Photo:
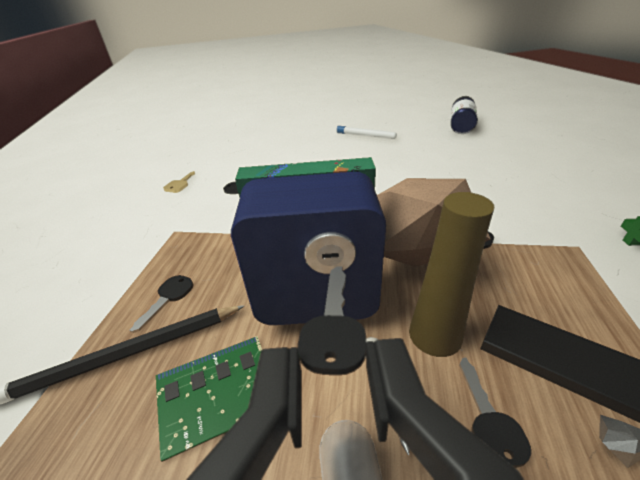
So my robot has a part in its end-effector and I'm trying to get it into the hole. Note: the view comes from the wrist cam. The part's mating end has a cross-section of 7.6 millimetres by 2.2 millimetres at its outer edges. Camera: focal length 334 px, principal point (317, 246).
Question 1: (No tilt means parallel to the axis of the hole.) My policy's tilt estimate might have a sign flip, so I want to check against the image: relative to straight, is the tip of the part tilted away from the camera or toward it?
The tip is tilted away from the camera.

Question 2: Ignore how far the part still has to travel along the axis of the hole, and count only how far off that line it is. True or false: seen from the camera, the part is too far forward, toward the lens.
True

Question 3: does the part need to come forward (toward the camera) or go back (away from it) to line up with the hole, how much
back, 6.6 mm

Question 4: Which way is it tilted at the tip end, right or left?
right

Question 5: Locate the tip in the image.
(339, 268)

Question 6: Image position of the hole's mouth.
(330, 255)

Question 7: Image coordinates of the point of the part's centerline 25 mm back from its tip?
(335, 308)

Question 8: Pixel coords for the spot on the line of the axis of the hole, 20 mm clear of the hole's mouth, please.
(333, 284)

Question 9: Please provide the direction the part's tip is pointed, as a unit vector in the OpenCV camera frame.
[0.12, -0.55, 0.83]

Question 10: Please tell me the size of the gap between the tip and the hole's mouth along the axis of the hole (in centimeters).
1.72

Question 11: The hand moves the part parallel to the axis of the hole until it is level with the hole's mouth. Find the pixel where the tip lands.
(336, 244)

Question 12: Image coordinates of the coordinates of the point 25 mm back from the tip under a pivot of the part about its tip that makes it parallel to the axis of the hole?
(345, 312)
